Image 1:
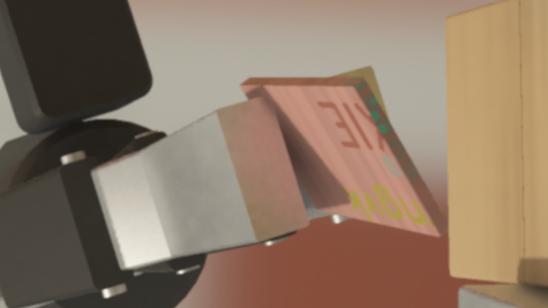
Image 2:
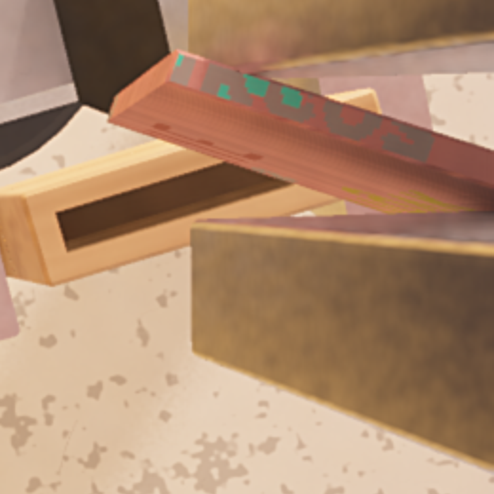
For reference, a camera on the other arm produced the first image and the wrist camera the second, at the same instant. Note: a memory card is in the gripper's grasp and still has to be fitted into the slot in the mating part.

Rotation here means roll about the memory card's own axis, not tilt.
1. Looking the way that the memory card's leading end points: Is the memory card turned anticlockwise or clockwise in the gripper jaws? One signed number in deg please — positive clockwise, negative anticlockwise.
20
